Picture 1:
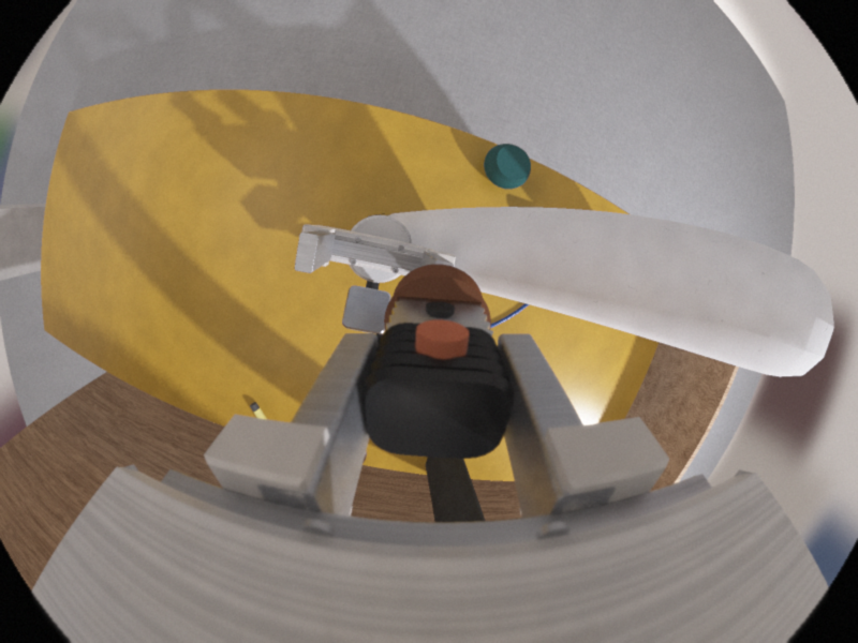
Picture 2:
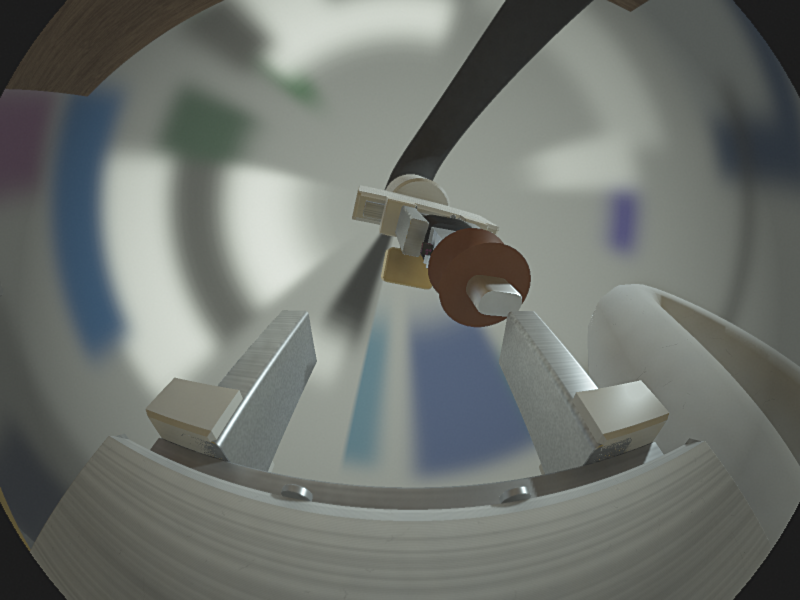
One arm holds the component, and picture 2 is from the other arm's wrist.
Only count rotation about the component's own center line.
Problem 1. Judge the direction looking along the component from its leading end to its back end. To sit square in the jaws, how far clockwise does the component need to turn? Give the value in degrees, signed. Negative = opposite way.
4

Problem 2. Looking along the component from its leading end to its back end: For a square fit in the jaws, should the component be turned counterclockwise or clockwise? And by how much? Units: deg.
clockwise, 4°
